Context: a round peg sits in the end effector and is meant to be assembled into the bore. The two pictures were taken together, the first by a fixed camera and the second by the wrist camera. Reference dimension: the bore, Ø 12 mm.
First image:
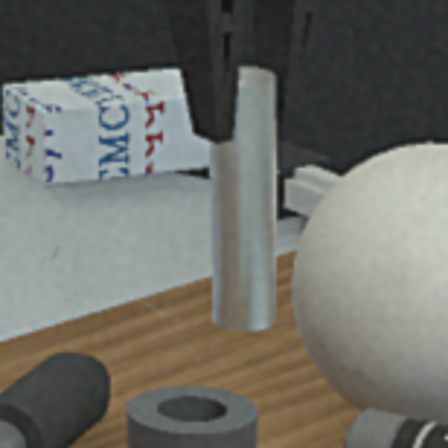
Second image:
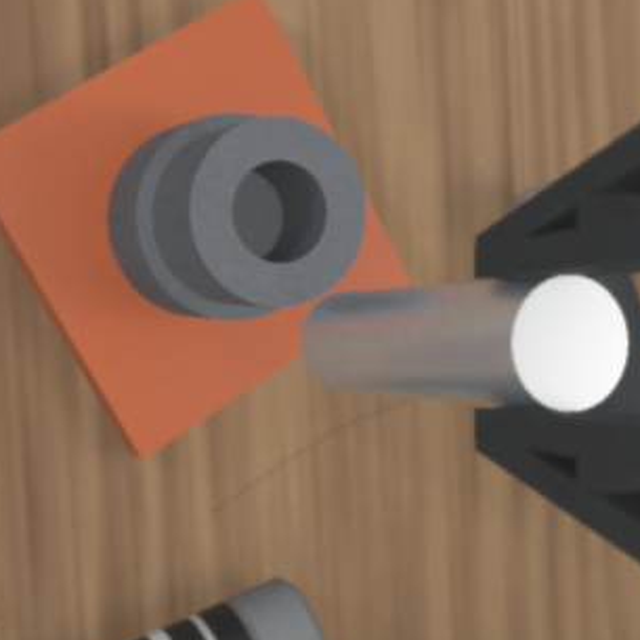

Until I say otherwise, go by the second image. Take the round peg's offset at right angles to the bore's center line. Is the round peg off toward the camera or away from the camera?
away from the camera
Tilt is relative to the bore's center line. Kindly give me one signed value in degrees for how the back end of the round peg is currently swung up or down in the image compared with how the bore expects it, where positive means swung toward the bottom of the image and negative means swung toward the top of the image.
-2°
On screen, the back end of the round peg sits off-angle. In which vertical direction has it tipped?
Up
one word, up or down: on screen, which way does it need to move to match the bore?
up
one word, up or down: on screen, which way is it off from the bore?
down
